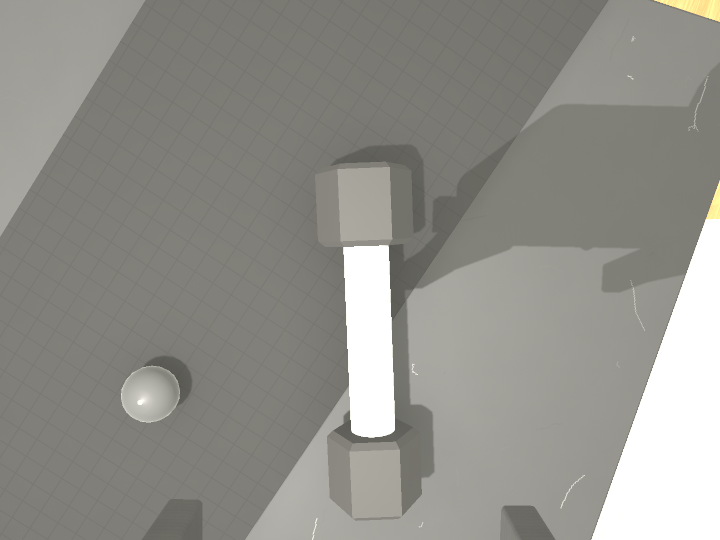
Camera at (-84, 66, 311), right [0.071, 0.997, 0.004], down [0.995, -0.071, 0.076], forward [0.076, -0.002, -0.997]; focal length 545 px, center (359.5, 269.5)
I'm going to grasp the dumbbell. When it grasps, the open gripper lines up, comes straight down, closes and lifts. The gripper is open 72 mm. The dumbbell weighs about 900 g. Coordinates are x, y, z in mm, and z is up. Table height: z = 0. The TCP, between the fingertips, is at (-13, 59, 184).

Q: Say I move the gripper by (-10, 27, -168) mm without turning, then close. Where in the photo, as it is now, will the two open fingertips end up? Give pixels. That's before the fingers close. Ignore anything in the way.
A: (337, 336) and (468, 339)

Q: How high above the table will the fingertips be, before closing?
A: 16 mm

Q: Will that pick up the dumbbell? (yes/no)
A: yes

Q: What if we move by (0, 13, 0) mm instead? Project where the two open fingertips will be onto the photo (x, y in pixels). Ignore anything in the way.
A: (257, 518) and (554, 523)

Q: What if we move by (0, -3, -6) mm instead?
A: (199, 510) and (483, 515)

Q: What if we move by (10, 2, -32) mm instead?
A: (243, 497) and (481, 502)

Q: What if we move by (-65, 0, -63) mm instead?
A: (237, 246) and (443, 250)

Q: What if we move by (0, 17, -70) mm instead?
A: (302, 417) and (496, 420)

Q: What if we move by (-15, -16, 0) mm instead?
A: (129, 466) and (429, 472)
